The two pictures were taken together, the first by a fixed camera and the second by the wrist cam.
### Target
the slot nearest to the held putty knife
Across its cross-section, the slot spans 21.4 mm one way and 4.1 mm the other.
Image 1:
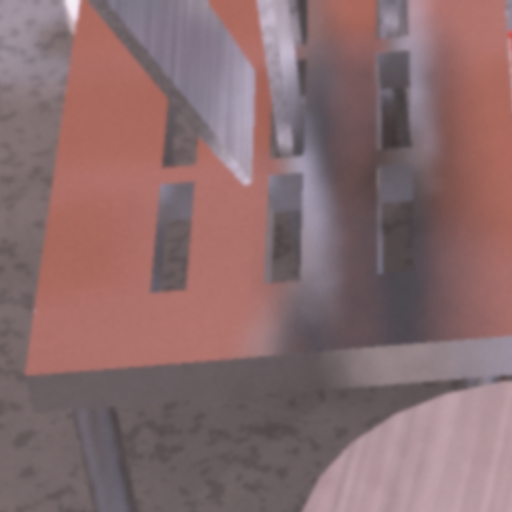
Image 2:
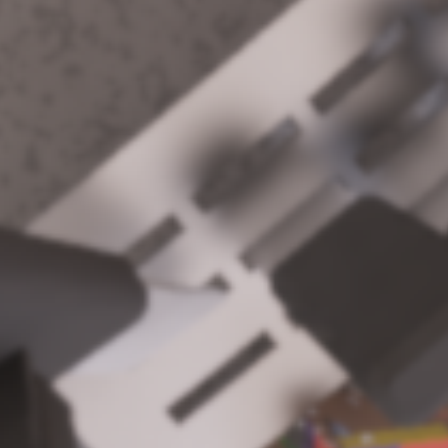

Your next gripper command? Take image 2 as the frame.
Swing the held putty knife's rear end 21 degrees right and 13 degrees down in the image, pivoting on its leading end. Roll it 2 degrees counterclockwise, as seen from its rear end. Move the held putty knife 0.0014 m right and 0.0015 m down in the image. Then guide it straight in.
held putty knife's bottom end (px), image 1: [250, 127]
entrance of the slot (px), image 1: [284, 226]
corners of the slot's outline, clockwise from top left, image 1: [268, 175], [303, 172], [300, 280], [263, 283]
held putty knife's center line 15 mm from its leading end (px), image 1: [176, 35]
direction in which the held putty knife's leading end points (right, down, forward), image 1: [0.48, 0.56, 0.67]
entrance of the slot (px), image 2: [175, 320]
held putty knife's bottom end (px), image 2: [180, 331]
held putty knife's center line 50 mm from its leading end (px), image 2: [98, 328]
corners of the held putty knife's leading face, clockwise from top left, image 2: [130, 363], [226, 294], [229, 299], [133, 368]
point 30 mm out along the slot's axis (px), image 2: [206, 368]
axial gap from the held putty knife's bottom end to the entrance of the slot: 0.0138 m
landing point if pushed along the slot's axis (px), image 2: [167, 311]
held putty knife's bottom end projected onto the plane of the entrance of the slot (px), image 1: [265, 228]
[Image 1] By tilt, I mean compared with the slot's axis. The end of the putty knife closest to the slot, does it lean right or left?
It leans right.
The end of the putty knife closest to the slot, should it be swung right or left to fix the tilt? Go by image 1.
It should be swung left.
